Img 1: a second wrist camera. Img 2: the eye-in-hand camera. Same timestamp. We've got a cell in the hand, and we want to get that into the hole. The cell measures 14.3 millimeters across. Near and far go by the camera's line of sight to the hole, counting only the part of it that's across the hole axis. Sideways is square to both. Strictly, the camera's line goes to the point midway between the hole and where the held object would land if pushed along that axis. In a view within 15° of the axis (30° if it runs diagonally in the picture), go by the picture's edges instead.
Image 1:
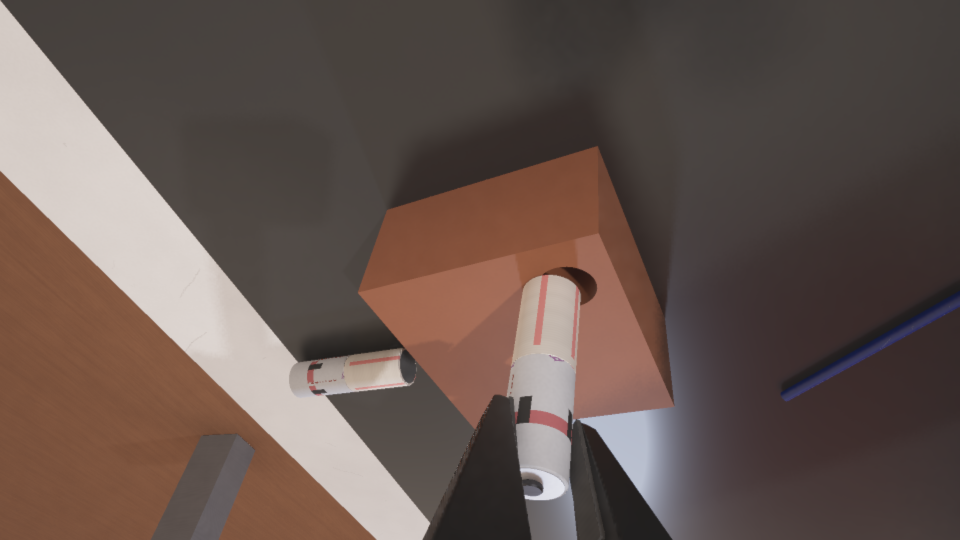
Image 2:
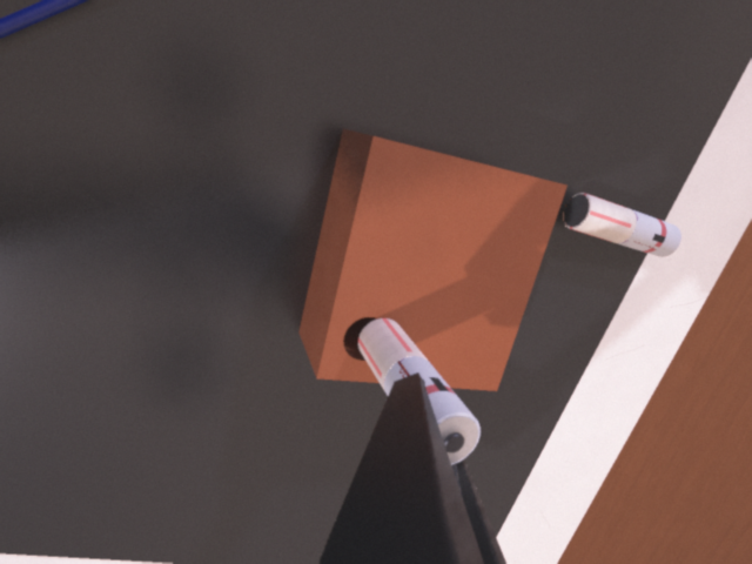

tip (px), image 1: [551, 294]
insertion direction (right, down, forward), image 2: [-0.30, -0.33, 0.90]
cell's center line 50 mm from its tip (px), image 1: [530, 484]
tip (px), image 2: [380, 338]
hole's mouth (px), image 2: [366, 339]
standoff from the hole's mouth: 0.4 mm
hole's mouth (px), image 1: [566, 287]
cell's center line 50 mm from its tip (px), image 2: [452, 440]
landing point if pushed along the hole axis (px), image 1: [551, 292]

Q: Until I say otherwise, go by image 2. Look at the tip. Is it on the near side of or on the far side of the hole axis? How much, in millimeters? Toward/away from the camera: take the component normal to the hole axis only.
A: far side, 2.5 mm

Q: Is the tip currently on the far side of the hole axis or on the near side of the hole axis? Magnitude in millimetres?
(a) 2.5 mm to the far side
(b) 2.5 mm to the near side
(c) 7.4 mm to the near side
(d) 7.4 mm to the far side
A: a
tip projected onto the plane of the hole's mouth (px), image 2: [379, 338]
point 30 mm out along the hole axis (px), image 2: [399, 389]

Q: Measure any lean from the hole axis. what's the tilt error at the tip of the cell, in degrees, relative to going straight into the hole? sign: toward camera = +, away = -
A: +2°

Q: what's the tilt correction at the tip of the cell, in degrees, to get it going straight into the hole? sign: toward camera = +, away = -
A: -2°
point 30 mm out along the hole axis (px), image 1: [562, 391]

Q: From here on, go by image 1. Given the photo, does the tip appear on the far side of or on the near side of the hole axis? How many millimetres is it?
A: far side, 2.2 mm

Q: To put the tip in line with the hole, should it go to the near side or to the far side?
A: near side
